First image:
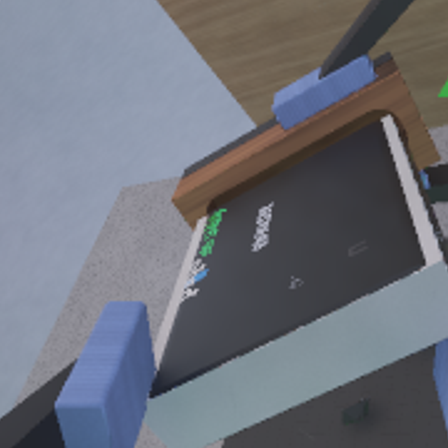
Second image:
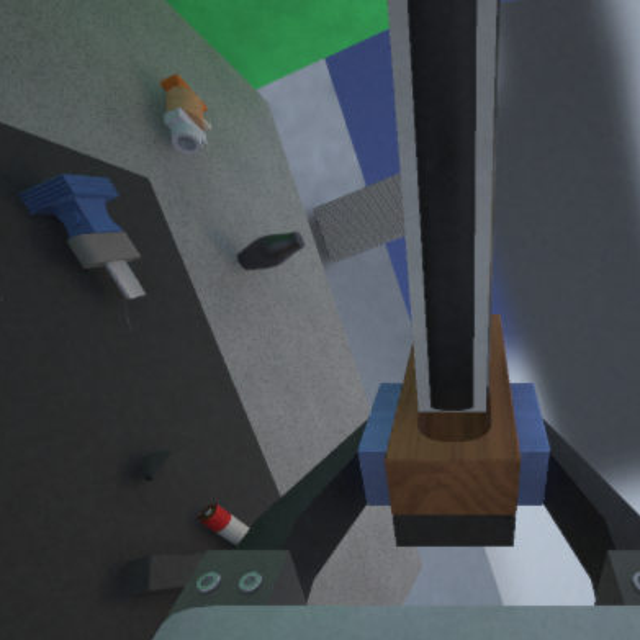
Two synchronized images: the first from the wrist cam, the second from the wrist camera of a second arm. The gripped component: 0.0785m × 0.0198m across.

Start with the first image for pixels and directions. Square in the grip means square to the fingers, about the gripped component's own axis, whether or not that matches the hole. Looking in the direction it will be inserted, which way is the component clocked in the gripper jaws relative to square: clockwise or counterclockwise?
Counterclockwise
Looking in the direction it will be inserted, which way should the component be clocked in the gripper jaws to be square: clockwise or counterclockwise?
Clockwise
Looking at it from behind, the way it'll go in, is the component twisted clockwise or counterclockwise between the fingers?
counterclockwise
